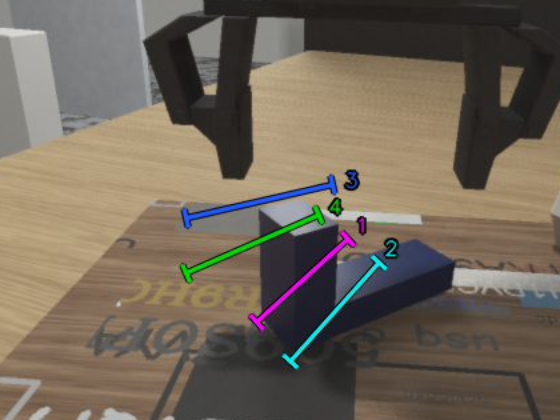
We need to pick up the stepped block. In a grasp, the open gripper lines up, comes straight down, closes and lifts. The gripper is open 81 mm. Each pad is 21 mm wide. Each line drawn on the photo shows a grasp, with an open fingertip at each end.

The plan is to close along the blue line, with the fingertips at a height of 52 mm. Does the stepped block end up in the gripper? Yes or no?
No
